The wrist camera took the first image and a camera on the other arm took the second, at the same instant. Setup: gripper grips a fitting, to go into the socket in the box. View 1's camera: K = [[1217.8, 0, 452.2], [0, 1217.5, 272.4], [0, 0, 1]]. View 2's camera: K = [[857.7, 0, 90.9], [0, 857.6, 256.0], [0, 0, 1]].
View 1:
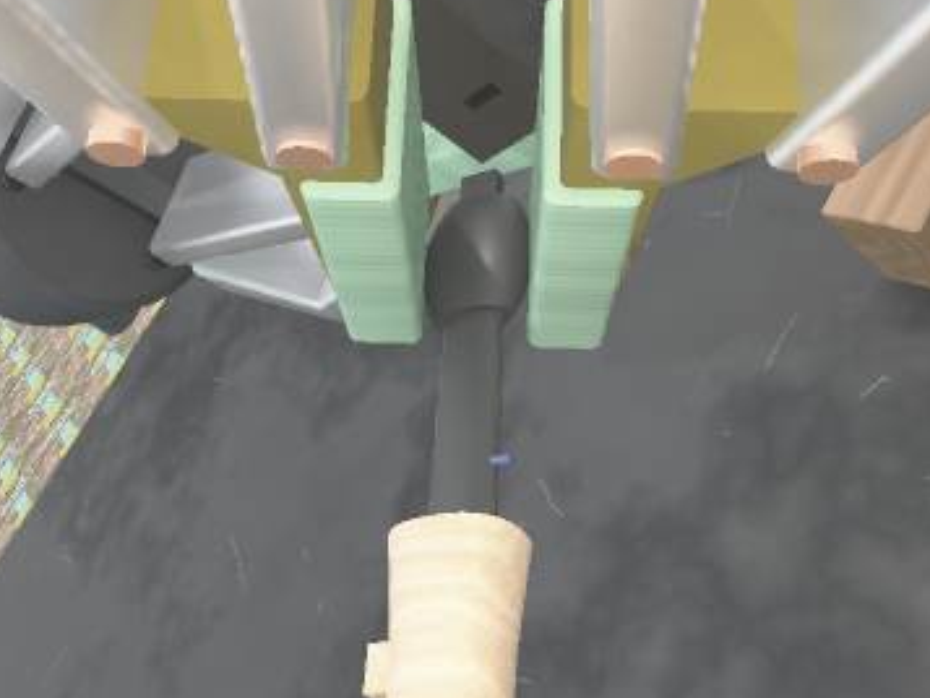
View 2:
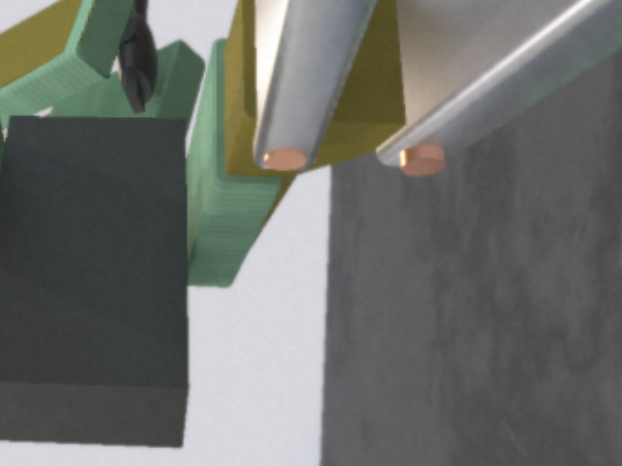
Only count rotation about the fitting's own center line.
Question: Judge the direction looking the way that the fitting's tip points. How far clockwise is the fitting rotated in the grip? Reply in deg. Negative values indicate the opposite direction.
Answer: -25
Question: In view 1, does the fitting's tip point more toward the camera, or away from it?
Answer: Away
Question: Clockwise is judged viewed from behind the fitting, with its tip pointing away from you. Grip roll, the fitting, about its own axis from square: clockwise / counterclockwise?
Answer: Counterclockwise
